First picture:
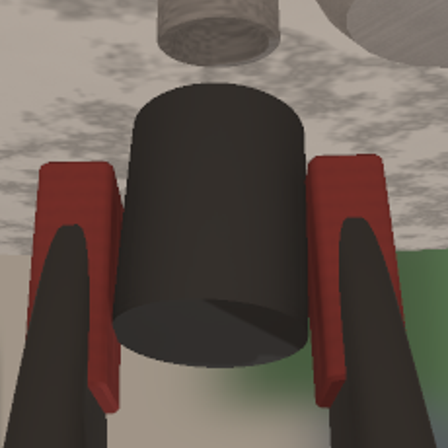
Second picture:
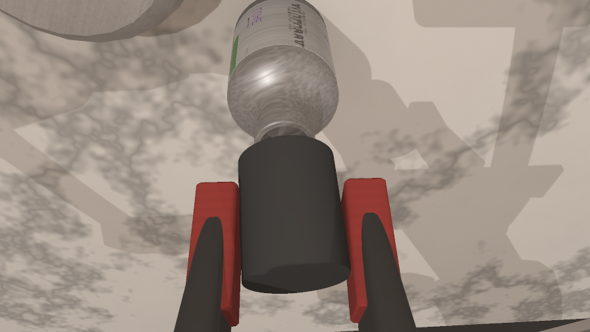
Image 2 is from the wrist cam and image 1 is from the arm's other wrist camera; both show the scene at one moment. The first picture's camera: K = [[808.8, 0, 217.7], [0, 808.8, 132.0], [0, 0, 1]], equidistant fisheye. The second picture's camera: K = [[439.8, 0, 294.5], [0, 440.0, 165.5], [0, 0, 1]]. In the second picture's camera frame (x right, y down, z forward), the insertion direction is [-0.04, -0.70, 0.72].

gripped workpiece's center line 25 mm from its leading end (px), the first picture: (210, 303)
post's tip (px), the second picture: (284, 145)
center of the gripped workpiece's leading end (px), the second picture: (286, 161)
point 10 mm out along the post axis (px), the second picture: (285, 171)
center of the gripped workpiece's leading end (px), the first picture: (218, 134)
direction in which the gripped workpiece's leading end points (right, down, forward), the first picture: [0.04, -0.82, 0.57]
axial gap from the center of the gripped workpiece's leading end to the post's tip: 11.4 mm
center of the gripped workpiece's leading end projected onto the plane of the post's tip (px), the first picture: (217, 58)
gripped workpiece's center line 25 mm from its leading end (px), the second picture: (295, 259)
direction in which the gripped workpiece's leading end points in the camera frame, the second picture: [-0.09, -0.86, 0.49]
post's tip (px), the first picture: (218, 43)
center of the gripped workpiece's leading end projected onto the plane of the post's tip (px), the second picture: (284, 131)

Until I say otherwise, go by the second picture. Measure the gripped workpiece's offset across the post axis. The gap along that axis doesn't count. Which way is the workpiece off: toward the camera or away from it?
Toward the camera, 5.0 mm.

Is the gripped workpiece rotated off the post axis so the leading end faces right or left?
left

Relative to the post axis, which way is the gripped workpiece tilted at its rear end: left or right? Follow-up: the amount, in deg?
right, 3°

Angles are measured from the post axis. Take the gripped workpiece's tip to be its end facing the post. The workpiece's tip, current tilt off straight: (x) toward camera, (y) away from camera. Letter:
x

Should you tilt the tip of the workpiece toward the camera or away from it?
away
